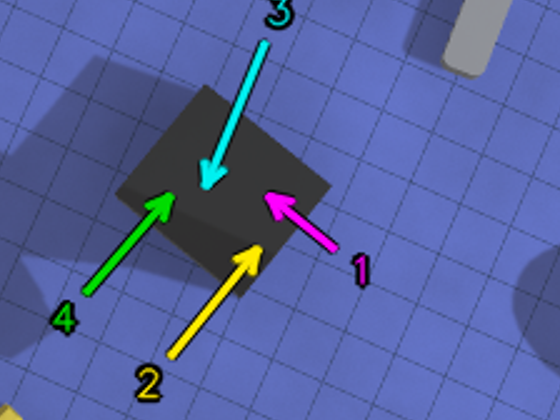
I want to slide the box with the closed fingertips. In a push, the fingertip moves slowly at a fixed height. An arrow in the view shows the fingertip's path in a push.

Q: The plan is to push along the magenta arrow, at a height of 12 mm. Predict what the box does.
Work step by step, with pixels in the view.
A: The push goes from [333, 248] to [269, 196].
In the view, it goes mostly left.
The center of mass is at [223, 192].
The push's line passes above the center of mass.
Pushing left, above the center of mass, turns it counterclockwise.
Answer: It slides, and turns counterclockwise by about 10° (seen from above).
